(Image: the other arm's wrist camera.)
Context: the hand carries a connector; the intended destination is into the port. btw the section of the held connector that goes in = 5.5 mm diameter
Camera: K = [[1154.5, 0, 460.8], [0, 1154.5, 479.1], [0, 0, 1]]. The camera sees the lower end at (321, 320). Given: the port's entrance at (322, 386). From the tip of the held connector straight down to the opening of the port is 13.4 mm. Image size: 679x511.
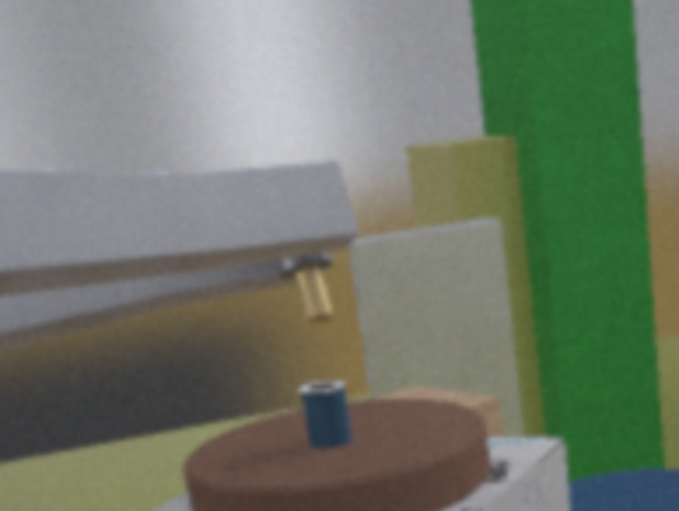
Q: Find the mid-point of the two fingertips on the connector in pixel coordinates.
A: (323, 224)

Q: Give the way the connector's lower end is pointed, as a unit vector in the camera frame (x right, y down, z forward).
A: [0.28, 0.96, -0.04]

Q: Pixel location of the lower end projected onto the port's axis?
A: (312, 322)

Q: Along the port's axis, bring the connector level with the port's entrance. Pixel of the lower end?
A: (331, 384)

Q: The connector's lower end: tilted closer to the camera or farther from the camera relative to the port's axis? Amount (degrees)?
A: Can't tell exactly from this view: somewhere between 36° closer and 4° closer. A closer look or another angle would help.

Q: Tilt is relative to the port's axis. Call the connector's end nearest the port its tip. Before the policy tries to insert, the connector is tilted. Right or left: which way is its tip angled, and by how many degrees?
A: Right, 7 degrees

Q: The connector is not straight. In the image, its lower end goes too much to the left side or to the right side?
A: right

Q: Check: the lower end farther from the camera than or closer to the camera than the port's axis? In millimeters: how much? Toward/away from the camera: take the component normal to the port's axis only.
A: Hard to tell from this view: somewhere between 3.0 mm closer and 11.0 mm farther. I'd look again from closer, or from another side.
